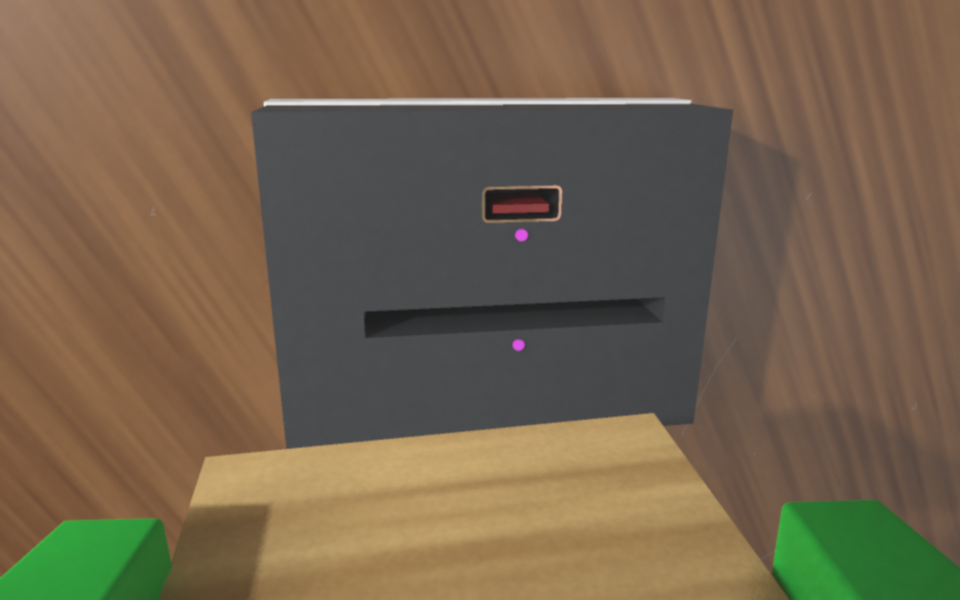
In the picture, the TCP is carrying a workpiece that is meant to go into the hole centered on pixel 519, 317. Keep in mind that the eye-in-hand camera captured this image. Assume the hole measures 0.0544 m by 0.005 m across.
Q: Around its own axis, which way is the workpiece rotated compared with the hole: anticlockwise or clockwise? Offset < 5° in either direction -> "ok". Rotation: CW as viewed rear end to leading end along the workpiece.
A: ok
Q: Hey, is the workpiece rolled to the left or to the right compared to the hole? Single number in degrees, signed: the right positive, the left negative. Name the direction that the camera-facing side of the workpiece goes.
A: -1
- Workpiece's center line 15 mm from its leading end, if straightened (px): (456, 526)
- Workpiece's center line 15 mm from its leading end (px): (458, 534)
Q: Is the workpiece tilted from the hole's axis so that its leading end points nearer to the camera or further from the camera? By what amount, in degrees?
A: 4° nearer
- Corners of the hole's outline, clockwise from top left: (363, 311), (665, 297), (662, 322), (365, 338)
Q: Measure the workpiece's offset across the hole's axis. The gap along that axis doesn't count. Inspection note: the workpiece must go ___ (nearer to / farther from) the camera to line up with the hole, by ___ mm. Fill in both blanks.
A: Farther from, 6.1 mm
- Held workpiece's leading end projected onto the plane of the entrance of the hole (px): (418, 320)
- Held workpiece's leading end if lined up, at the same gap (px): (586, 435)
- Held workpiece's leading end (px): (441, 444)
